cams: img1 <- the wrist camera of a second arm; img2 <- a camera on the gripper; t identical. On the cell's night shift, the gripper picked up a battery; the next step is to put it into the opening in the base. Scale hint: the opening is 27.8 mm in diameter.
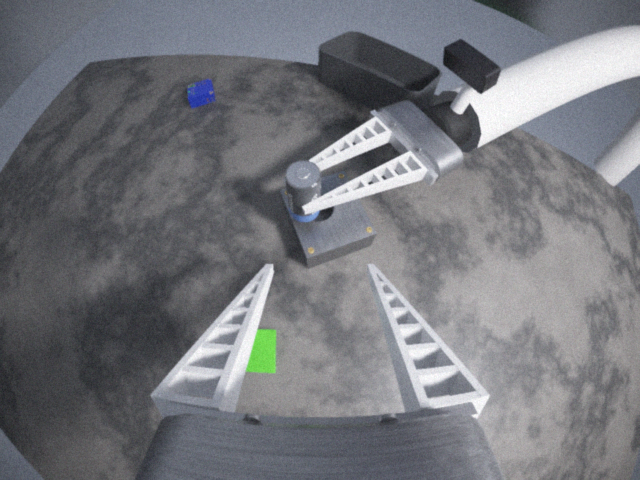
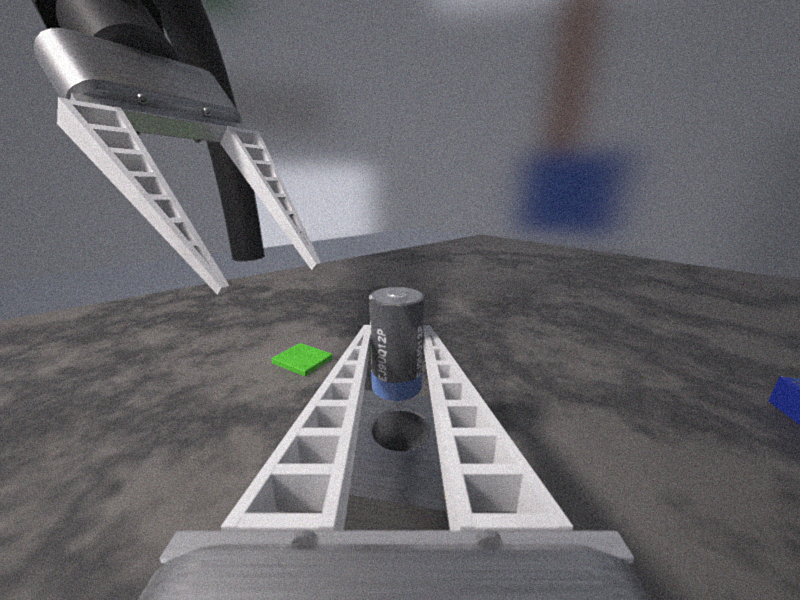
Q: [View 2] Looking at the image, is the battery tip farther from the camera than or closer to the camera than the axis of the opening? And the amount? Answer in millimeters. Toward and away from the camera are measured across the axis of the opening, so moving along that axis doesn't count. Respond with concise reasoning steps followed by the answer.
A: View 2: bottom at (396, 385), opening at (400, 428)
View 1: bottom at (304, 208), opening at (318, 207)
Let g be the gap along the axis, d the offset away from view 2's camera, and s the offset to the right in view 2
s ≈ -1.8 mm
In view 2 it looks 20.5 mm out along the axis: 0.75 g + 0.66 d = 20.5
In view 1 it looks -1.9 mm out along the axis: 0.5 g - 0.48 d + 0.72 s = -1.9
Solving: g = 13.7 mm, d = 15.5 mm
Answer: Farther, 15.5 mm
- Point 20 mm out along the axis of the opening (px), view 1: (318, 195)
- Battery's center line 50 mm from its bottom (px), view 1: (303, 173)
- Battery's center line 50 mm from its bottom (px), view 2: (396, 295)
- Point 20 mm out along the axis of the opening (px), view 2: (400, 393)
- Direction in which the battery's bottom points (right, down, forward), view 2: [0.00, 0.94, 0.34]
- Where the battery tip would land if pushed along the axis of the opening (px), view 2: (396, 407)
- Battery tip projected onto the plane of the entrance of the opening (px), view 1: (304, 216)

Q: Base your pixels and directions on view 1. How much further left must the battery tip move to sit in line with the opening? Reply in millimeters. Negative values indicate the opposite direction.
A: -12.4

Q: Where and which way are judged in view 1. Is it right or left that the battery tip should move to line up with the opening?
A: Right

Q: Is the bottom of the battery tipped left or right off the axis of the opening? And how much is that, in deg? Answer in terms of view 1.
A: 0°
